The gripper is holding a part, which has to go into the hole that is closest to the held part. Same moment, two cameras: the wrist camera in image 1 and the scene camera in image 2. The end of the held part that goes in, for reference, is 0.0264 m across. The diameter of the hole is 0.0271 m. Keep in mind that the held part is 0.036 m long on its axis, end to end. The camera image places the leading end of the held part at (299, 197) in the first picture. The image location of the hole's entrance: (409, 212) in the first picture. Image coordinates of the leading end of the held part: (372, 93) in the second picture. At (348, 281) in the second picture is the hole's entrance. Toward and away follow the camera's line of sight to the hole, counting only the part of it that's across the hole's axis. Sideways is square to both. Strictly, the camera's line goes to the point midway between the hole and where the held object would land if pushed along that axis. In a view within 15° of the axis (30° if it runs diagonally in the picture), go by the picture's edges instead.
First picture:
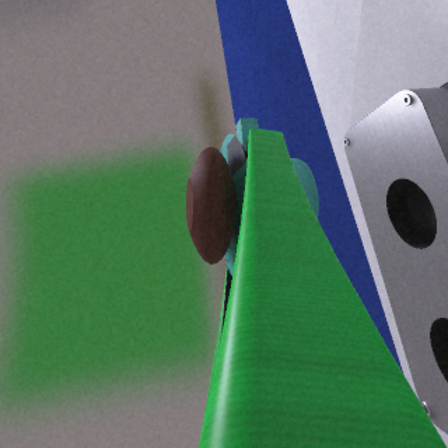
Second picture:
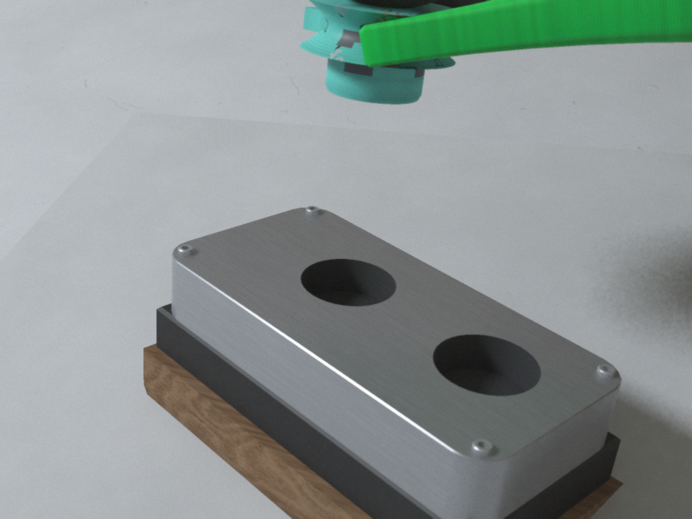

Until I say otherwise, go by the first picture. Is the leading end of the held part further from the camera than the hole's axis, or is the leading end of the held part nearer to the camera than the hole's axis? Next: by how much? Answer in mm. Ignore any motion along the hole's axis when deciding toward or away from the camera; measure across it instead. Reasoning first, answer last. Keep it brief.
The first picture: leading end at (299, 197), hole at (409, 212)
The second picture: leading end at (372, 93), hole at (348, 281)
Let g be the gap along the axis, d the offset away from the first picture's camera, and s the offset downward in the first picture
s ≈ -11.5 mm
In the first picture it looks 31.1 mm out along the axis: 0.78 g + 0.62 d + 0.03 s = 31.1
In the second picture it looks 51.6 mm out along the axis: 0.87 g - 0.33 d - 0.35 s = 51.6
Solving: g = 50.0 mm, d = -12.2 mm
So: Nearer, 12.2 mm
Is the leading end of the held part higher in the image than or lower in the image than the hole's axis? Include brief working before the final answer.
Leading end at (299, 197), hole at (409, 212)
Gap along the axis ≈ 49.7 mm
Pushed straight in, it lands at (421, 178)
Its miss has a component of 31.6 px toward the top of the picture
Scale that way ≈ 2.76 px/mm
Offset = 31.6 / 2.76 = 11.4 mm
So: Higher
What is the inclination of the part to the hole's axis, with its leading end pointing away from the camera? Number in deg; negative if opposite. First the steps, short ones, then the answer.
If it were straight, the part would be seen about 68° from end-on
It's seen about 63° from end-on
Its back end leans 68 - 63 = 5° nearer to the camera, so its leading end points further from the camera
So: 5
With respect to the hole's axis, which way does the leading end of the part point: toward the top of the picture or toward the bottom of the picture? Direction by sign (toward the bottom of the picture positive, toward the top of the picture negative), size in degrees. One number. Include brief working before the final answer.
Leading end at (299, 197)
30 mm back along its center line: (210, 202)
If it were straight, that would be at (209, 211)
The difference has a component of 7.9 px toward the top of the picture
At about 3.38 px/mm, that's 7.9 / 3.38 = 2.3 mm
Its back end leans asin(2.3 / 30) = 4° that way, so its leading end points toward the bottom of the picture
So: 4
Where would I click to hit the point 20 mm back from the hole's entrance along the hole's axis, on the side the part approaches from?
(365, 220)
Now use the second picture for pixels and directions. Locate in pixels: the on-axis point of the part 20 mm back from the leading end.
(381, 18)
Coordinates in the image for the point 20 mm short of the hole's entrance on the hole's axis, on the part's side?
(355, 217)
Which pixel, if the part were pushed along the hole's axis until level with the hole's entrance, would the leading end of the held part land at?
(355, 254)
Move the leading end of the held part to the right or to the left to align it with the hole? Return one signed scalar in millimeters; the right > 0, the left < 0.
-1.1
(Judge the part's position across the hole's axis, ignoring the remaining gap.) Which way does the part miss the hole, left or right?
right
